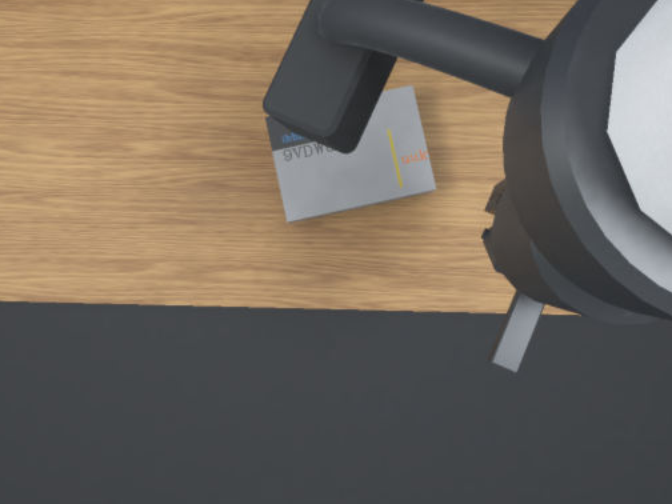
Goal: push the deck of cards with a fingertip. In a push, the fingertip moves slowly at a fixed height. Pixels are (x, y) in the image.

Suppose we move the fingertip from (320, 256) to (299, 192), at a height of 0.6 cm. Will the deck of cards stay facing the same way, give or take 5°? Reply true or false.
false
